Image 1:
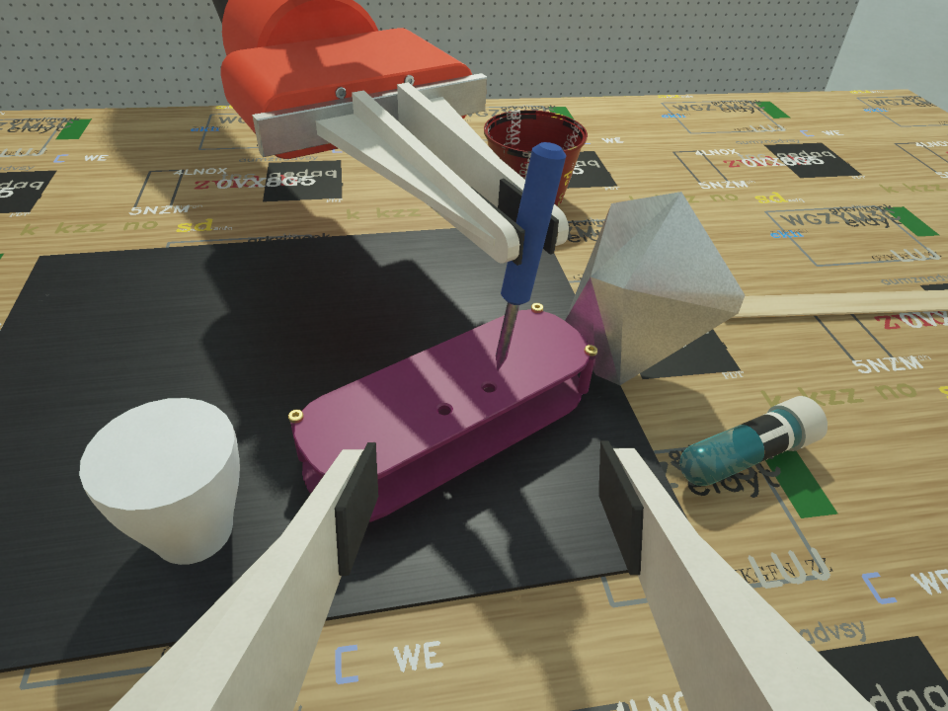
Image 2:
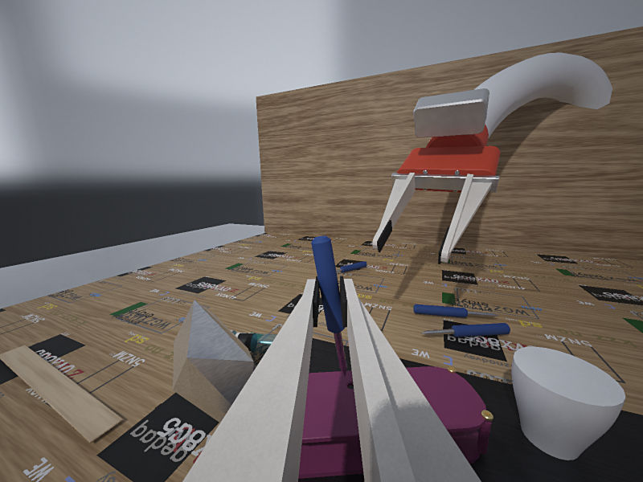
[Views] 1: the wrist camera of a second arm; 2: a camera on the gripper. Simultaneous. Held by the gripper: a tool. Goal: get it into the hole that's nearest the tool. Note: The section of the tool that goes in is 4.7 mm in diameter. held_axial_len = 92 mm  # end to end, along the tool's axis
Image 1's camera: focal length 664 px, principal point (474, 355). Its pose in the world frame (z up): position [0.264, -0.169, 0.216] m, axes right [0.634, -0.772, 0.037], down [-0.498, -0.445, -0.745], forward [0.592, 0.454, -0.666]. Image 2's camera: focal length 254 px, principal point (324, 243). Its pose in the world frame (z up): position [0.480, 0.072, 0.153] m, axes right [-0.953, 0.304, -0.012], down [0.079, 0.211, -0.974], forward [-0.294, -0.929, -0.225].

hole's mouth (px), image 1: (489, 386)
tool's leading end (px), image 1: (497, 370)
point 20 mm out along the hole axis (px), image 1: (491, 349)
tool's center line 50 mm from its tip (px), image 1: (523, 261)
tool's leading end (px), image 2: (345, 376)
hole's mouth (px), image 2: (351, 385)
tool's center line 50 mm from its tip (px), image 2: (332, 305)
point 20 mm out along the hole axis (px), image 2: (351, 358)
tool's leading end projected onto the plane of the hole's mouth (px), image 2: (344, 385)
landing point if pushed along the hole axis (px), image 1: (496, 382)

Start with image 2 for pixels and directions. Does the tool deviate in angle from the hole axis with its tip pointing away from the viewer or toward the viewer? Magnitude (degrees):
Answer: away, 1°

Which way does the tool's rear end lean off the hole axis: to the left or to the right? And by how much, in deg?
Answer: left, 9°

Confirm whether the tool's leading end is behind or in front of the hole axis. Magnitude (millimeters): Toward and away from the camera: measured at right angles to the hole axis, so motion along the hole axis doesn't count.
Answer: in front, 0.7 mm

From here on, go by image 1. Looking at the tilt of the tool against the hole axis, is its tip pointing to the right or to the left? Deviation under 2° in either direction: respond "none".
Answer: left

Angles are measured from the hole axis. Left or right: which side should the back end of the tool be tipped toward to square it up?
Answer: Left
